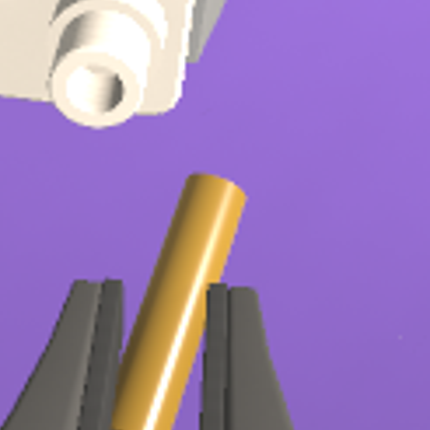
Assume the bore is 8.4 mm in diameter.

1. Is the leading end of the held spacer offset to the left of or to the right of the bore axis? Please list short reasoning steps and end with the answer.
Tip at (215,189), bore at (95,89)
Gap along the axis ≈ 23.7 mm
Pushed straight in, it lands at (221,85)
Its miss has a component of 124.5 px to the right
Scale that way ≈ 6.89 px/mm
Offset = 124.5 / 6.89 = 18.1 mm
=> Right

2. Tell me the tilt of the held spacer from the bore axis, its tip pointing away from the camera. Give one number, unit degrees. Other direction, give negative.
-29

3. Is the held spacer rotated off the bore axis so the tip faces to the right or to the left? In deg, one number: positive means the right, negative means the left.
+12

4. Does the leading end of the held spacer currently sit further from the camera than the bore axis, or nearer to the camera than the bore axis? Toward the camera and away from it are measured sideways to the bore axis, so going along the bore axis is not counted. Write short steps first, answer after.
Tip at (215,189), bore at (95,89)
Gap along the axis ≈ 23.7 mm
Pushed straight in, it lands at (221,85)
Its miss has a component of 21.4 px nearer to the camera
Scale that way ≈ 5.79 px/mm
Offset = 21.4 / 5.79 = 3.7 mm
=> Nearer
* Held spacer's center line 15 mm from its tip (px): (177,301)
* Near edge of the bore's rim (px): (97,65)
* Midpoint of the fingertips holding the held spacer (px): (165,305)
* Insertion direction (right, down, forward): [0.05, -0.42, 0.90]
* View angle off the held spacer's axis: 67°
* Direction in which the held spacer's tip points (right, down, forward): [0.31, -0.76, 0.57]
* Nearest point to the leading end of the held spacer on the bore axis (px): (71,193)
